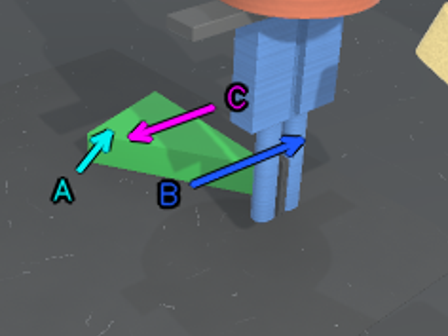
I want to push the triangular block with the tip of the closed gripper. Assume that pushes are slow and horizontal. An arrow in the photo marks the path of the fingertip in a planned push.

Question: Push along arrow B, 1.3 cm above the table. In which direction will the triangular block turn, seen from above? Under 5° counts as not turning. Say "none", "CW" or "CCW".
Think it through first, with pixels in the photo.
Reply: The push goes from (193, 184) to (300, 140).
In the photo, it goes mostly right.
The center of mass is at (169, 143). Projected to the push's height, it's at (170, 137).
The push's line passes below the center of mass.
Pushing right, below the center of mass, turns it counterclockwise.
Answer: CCW
